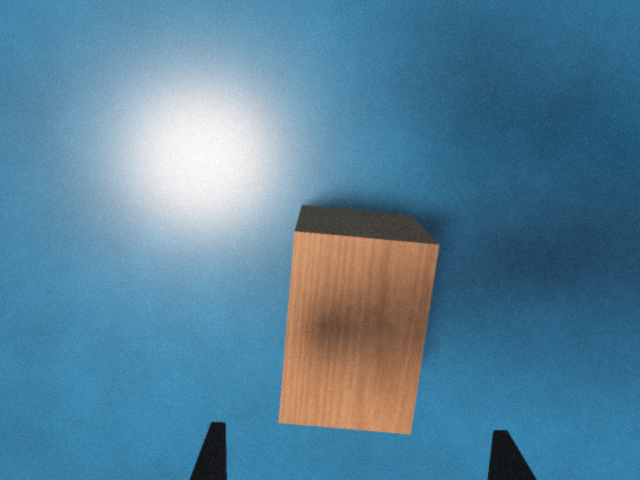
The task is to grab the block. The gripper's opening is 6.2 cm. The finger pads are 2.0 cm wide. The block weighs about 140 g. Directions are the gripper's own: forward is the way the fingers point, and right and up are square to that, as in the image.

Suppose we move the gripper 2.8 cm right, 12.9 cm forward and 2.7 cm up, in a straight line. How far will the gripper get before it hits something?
About 7.3 cm

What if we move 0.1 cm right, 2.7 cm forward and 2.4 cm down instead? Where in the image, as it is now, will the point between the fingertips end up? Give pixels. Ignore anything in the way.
(351, 475)
